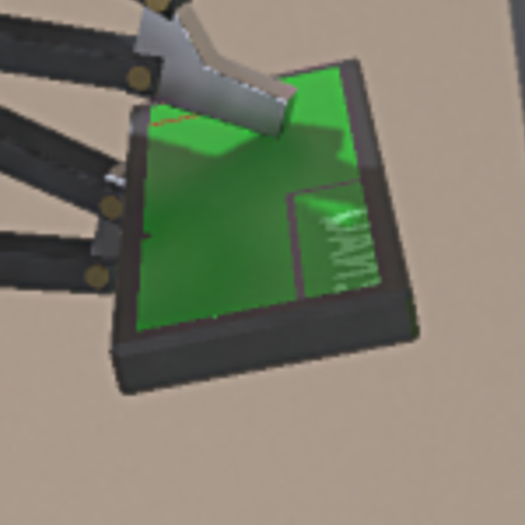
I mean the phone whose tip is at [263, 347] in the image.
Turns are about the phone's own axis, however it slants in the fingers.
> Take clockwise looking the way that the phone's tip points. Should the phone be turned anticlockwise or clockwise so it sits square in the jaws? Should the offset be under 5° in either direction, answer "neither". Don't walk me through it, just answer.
anticlockwise
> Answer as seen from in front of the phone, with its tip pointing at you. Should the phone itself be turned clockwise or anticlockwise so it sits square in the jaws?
clockwise
